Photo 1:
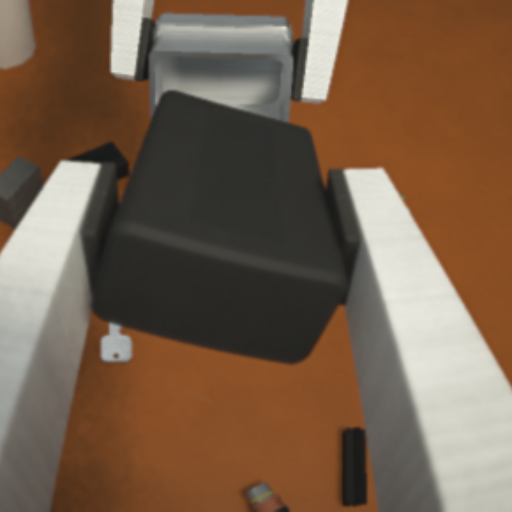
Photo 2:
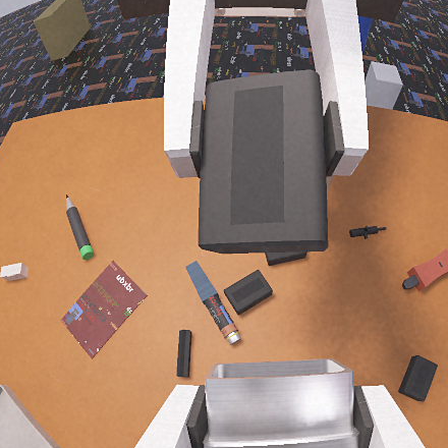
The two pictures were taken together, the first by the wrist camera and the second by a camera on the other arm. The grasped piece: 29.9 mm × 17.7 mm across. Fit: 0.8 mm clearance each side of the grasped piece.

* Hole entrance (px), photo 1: x=220, y=94
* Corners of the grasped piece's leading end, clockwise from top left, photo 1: x=167, y=90, x=309, y=131, x=282, y=198, x=146, y=160
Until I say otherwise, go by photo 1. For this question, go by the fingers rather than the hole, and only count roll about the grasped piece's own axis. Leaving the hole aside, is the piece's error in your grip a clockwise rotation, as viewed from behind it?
Yes
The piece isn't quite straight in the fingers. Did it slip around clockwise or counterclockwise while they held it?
It slipped around clockwise, 16 degrees.
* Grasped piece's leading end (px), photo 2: x=265, y=249
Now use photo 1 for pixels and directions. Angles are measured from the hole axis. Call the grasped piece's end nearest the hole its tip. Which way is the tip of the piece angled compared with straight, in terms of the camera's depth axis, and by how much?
Away from the camera, 5°
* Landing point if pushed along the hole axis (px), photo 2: x=269, y=371
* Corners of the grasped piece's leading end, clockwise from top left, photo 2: x=199, y=248, x=321, y=244, x=324, y=251, x=222, y=254
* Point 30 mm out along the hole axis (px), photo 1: x=216, y=162
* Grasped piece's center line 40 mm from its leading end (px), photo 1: x=217, y=283
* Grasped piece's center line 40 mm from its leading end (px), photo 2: x=266, y=104
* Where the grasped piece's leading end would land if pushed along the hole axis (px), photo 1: x=228, y=82
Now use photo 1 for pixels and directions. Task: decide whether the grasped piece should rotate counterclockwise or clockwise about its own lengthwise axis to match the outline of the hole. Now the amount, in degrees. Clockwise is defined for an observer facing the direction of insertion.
Counterclockwise, 15°
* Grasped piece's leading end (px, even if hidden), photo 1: x=226, y=147
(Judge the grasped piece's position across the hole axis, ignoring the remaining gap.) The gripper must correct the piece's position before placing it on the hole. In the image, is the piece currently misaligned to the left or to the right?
To the right
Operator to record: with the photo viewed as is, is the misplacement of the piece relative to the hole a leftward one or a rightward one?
Rightward
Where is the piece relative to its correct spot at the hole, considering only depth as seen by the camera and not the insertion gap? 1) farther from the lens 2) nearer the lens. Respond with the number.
2
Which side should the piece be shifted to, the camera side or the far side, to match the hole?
The far side, 3.4 mm.
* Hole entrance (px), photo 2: x=276, y=368
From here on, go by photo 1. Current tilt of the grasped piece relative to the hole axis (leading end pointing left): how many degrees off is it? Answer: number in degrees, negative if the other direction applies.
-1
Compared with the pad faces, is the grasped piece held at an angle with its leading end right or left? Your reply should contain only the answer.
Right
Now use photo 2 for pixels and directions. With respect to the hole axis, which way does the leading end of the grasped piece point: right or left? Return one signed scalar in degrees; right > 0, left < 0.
-1
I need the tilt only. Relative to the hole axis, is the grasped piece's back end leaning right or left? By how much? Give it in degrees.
Right, 1°
